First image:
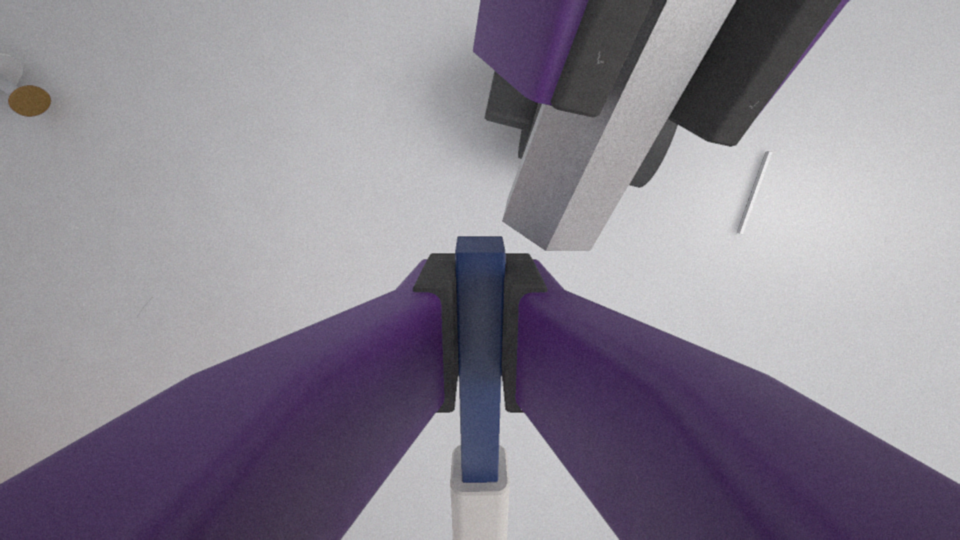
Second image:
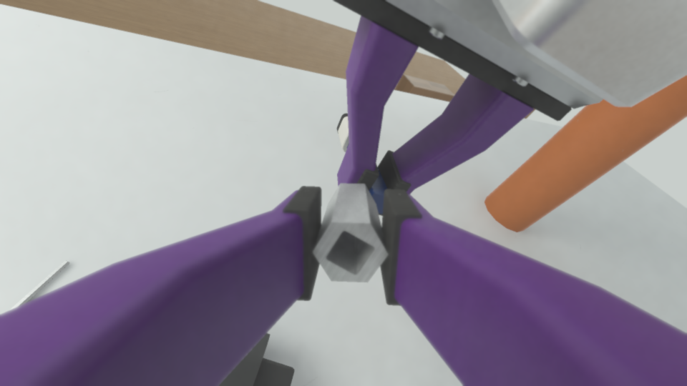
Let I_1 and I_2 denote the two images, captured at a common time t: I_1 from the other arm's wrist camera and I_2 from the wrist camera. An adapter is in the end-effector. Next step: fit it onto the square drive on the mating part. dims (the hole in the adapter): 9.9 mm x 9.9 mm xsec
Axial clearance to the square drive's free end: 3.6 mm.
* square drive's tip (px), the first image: [480, 243]
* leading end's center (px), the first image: [546, 224]
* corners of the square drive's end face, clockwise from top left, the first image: [457, 235], [502, 235], [505, 252], [454, 252]
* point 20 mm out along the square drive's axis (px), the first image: [480, 136]
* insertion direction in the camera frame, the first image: [0.00, 0.91, 0.41]
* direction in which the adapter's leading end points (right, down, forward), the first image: [-0.27, 0.75, 0.60]
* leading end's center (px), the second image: [352, 203]
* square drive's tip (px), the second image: [378, 204]
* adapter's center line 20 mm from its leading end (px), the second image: [351, 221]
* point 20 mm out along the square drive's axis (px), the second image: [390, 235]
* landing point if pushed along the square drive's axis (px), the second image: [350, 198]
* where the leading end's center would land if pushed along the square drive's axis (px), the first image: [545, 241]

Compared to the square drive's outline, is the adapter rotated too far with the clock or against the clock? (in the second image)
with

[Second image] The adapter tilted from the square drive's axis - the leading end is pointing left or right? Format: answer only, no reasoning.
right

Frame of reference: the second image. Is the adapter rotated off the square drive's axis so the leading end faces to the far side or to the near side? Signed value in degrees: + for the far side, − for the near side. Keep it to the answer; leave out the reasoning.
21

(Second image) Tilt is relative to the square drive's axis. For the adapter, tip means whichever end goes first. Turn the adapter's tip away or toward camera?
toward

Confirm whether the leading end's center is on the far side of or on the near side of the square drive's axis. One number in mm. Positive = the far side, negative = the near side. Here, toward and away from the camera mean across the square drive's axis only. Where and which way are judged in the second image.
-7.4

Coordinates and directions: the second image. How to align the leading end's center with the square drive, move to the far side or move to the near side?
far side

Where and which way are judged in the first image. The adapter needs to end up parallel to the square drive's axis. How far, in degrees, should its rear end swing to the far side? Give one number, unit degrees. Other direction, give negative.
13

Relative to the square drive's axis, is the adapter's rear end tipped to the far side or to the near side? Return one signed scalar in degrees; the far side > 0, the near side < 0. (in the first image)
-13
